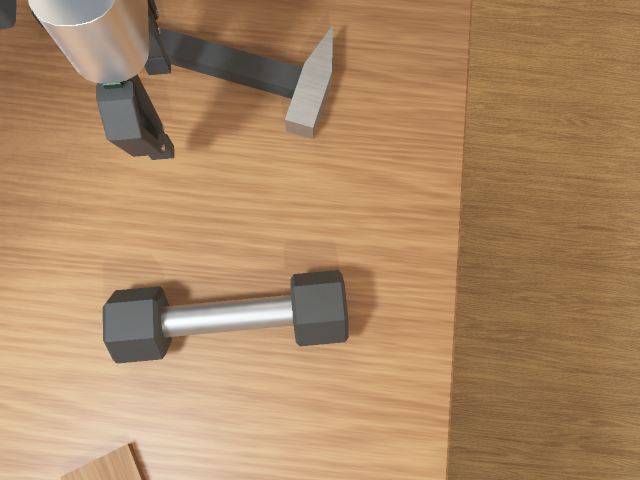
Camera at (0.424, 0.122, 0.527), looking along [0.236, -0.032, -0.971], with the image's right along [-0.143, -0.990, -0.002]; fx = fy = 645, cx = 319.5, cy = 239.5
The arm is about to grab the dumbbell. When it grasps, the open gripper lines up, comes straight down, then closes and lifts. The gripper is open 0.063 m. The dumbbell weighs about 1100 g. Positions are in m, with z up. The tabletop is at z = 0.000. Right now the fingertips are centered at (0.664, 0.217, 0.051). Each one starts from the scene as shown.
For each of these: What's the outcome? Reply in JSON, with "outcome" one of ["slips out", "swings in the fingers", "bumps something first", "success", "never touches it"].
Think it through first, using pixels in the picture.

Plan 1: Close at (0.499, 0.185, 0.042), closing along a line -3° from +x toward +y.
Open fingertips: (221, 268) and (226, 351)
Their height above the table: 0.042 m
Way in: clear.
Between the pads: nothing. They close 0.005 m short of it.
Answer: {"outcome": "never touches it"}

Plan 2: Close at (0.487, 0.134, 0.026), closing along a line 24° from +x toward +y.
Open fingertips: (273, 284) and (316, 352)
Their height above the table: 0.026 m
Way in: clear.
The fingers overlap it by 0.023 m from their tips.
They meet a corner or a slope.
That's too steep for friction to hold.
Answer: {"outcome": "slips out"}

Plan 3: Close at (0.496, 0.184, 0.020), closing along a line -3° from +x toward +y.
Open fingertips: (227, 277) and (232, 357)
Their height above the table: 0.020 m
Way in: clear.
The fingers overlap it by 0.017 m from their tips.
Width at the pads: 0.023 m
Once gripped, the pads press on it head-on.
Weight: about 1100 g
Center of mass: (229, 316), 0.000 m horizontally from the middle of where it's gripped
The pads can hold that.
Answer: {"outcome": "success"}

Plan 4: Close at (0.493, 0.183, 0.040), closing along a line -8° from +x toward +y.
Open fingertips: (229, 276) and (226, 359)
Their height above the table: 0.040 m
Way in: clear.
Between the pads: nothing. They close 0.003 m short of it.
Answer: {"outcome": "never touches it"}

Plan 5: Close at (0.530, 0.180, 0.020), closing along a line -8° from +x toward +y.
Open fingertips: (232, 235) and (229, 312)
Their height above the table: 0.020 m
Way in: a finger hits the dumbbell at (238, 313).
Answer: {"outcome": "bumps something first"}

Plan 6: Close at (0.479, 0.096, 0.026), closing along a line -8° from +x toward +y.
Open fingertips: (343, 280) and (345, 361)
Their height above the table: 0.026 m
Way in: a finger hits the dumbbell at (339, 277).
Answer: {"outcome": "bumps something first"}
